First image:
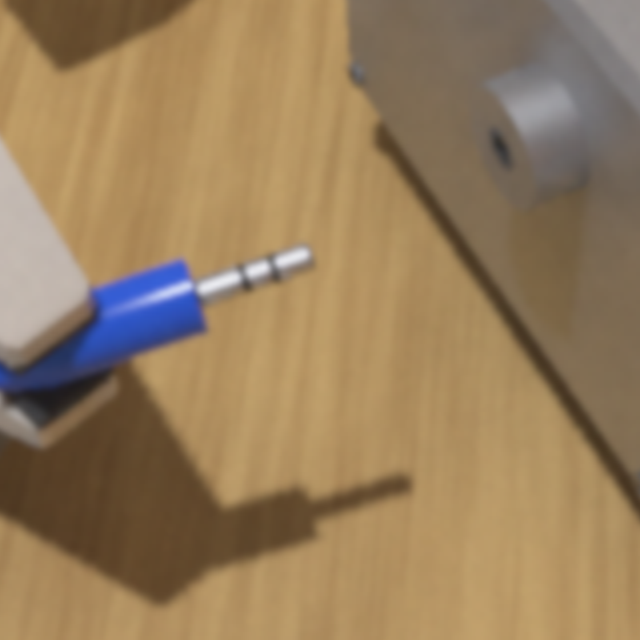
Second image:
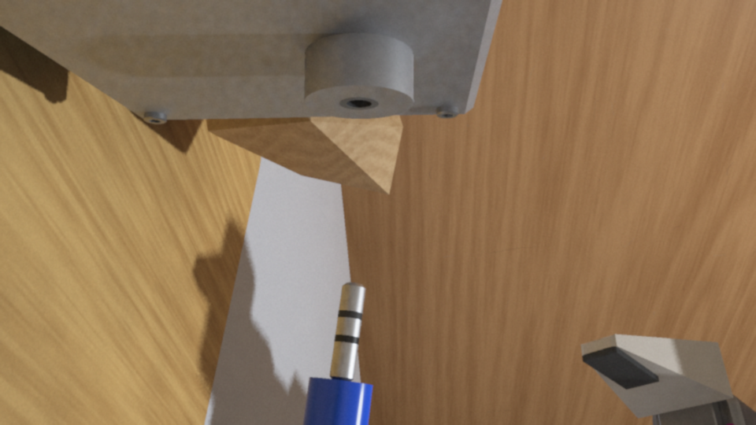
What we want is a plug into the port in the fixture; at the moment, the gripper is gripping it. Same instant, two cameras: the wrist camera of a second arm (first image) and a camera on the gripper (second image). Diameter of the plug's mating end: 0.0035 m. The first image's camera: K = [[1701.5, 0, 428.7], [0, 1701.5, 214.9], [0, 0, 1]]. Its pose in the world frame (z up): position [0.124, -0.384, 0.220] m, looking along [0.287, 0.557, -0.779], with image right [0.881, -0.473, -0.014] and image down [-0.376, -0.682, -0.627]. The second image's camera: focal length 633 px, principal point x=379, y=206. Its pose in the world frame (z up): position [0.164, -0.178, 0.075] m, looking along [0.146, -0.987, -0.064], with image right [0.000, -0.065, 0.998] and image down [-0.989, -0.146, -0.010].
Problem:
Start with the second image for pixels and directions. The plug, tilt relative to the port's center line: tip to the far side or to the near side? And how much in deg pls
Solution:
Far side, 9.3°
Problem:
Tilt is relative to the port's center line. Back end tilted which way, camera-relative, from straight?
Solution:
Toward the camera.
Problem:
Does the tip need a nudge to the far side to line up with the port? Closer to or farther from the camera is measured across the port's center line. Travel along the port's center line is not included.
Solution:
No
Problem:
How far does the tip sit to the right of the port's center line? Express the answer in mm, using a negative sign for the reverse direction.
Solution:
-0.6
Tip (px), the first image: x=312, y=255
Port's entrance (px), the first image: x=501, y=148
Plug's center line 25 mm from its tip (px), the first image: x=104, y=326
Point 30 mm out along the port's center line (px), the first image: x=275, y=243
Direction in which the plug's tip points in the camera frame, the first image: [0.94, -0.32, 0.10]
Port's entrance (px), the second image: x=359, y=103
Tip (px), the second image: x=354, y=284
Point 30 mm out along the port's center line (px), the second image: x=358, y=306
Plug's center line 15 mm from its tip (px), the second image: x=340, y=388
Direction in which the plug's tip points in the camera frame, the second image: [0.12, -0.94, 0.31]
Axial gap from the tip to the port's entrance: 26.7 mm
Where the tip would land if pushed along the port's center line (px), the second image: x=355, y=109
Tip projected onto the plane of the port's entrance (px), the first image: x=513, y=170
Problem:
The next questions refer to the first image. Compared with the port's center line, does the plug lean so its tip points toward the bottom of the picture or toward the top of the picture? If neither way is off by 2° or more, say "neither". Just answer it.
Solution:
Down
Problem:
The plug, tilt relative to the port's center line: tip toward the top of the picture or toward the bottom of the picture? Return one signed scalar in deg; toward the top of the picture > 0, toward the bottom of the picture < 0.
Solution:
-4.2
